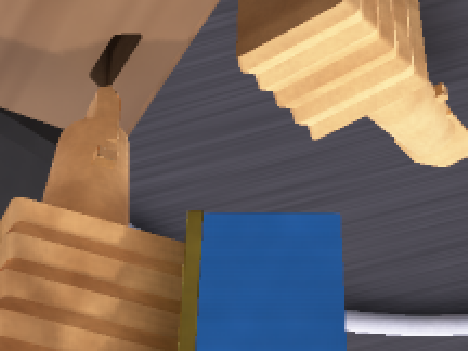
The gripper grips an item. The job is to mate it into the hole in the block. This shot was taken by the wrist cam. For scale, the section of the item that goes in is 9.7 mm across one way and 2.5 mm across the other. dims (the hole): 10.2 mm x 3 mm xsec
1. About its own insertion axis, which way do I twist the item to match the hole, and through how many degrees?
Clockwise, through 3.0 degrees.
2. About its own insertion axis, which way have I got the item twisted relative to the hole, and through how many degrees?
Counterclockwise, through 3.0 degrees.
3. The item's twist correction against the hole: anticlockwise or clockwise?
The twist correction is clockwise.
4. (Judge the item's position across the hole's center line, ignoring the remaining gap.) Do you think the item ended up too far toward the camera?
No
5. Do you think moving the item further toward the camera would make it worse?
No
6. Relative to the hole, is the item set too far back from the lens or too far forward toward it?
Too far back from the lens, 3.3 mm.
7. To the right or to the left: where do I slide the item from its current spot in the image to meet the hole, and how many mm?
To the right, 0.9 mm
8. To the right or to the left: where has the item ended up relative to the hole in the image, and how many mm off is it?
To the left, 0.9 mm
